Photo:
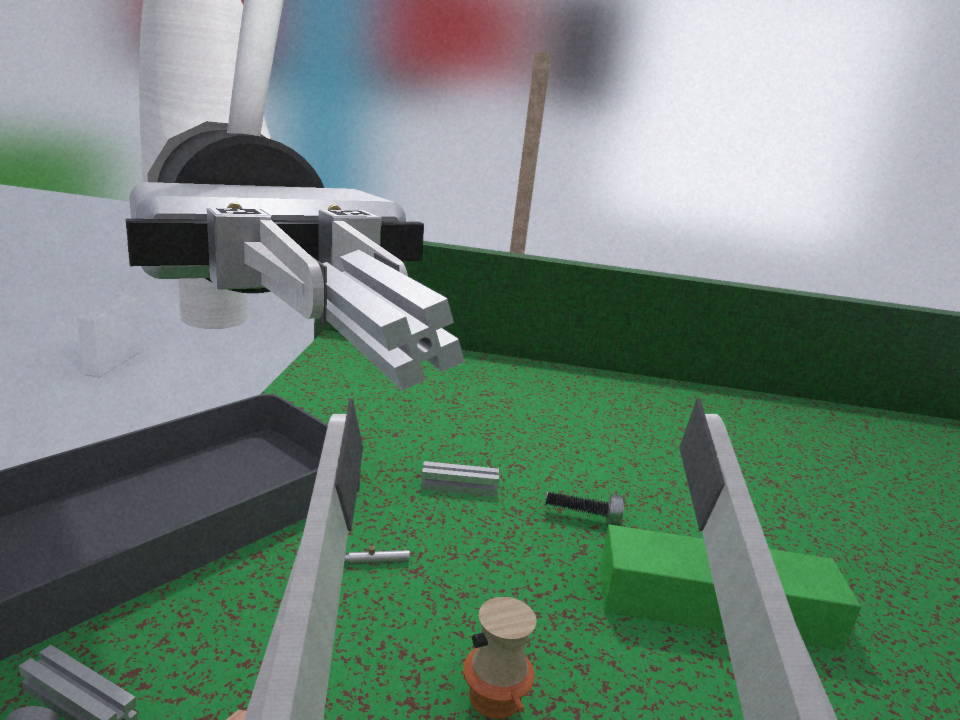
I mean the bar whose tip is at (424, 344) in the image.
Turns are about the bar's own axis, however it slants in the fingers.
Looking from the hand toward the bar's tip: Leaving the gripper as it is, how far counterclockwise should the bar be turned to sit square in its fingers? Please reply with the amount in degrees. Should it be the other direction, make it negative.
20
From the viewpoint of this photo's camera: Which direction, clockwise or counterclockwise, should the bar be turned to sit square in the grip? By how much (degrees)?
20° clockwise
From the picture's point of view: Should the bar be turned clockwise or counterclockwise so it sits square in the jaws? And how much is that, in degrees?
20° clockwise
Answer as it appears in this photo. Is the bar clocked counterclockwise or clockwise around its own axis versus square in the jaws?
counterclockwise
